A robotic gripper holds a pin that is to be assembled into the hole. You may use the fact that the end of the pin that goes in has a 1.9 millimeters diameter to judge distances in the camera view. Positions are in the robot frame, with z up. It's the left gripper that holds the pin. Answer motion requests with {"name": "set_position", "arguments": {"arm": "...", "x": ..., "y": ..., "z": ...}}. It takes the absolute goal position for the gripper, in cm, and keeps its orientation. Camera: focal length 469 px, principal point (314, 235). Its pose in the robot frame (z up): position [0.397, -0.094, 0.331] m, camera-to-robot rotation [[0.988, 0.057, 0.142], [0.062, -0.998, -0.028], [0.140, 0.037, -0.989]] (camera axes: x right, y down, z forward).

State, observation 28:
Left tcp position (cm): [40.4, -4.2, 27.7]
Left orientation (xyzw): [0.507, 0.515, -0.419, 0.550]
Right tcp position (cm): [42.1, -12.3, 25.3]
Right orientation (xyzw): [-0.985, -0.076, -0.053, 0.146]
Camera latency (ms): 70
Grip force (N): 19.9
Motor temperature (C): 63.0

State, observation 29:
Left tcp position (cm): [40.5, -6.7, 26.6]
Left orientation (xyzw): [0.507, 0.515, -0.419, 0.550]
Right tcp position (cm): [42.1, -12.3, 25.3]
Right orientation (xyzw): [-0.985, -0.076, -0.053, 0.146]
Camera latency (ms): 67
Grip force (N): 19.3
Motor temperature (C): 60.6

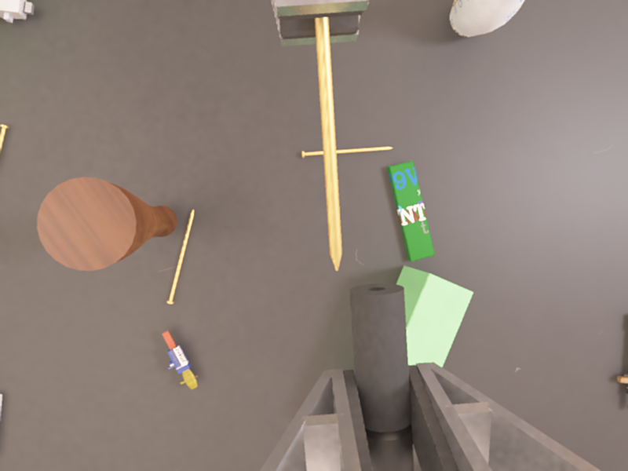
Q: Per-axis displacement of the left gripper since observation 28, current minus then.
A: [0.1, -2.5, -1.1]

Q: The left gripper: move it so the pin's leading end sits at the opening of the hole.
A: {"name": "set_position", "arguments": {"arm": "left", "x": 41.2, "y": -7.0, "z": 26.6}}
